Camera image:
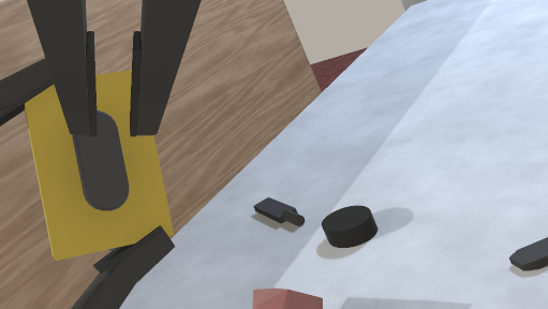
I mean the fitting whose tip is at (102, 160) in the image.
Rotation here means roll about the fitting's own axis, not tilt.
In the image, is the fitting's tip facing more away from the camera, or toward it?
Toward

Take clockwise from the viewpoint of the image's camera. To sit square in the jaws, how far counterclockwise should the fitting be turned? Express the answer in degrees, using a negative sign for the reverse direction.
24

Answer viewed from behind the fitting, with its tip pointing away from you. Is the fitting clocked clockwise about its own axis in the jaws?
No

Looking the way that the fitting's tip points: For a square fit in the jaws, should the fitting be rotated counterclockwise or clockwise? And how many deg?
Clockwise, 24°

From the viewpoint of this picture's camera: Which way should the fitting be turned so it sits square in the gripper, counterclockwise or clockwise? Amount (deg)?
Counterclockwise, 24°
